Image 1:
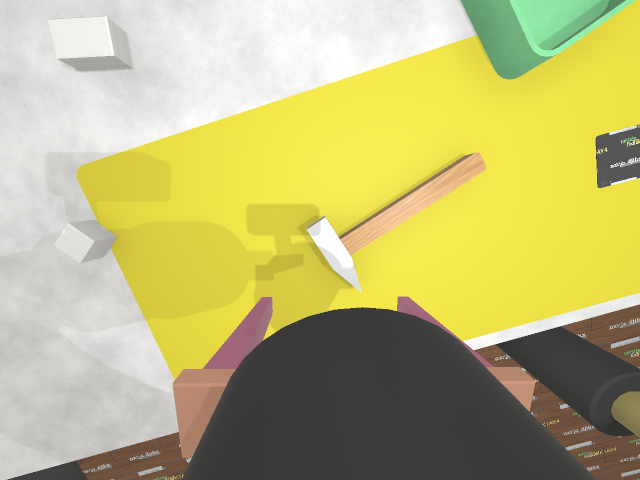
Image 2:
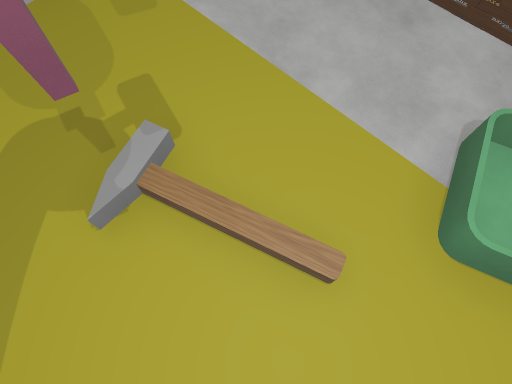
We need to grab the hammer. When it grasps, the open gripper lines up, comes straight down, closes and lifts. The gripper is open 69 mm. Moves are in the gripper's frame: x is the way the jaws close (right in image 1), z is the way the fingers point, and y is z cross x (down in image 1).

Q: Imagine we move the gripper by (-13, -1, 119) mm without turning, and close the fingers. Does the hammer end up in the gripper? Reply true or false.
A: false

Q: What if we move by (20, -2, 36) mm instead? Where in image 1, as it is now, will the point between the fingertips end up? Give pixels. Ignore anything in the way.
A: (360, 277)

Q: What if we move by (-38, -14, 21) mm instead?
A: (271, 269)

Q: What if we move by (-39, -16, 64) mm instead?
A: (281, 250)

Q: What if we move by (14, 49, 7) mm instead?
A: (354, 373)
